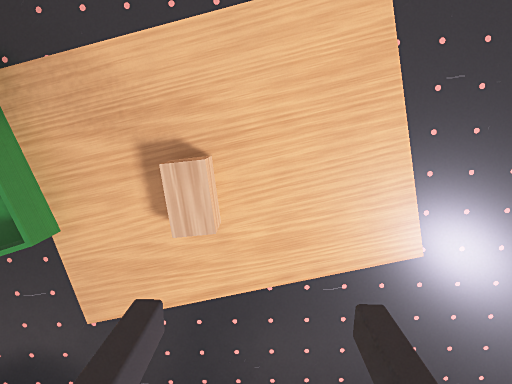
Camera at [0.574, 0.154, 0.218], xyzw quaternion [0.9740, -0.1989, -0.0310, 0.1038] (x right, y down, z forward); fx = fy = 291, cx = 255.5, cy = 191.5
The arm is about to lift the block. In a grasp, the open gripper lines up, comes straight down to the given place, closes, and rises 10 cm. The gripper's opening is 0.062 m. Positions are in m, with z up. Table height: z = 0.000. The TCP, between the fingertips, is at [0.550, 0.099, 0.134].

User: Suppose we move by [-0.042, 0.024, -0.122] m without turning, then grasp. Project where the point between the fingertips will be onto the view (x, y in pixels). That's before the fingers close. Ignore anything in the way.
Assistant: [194, 205]

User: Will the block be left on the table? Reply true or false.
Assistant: false
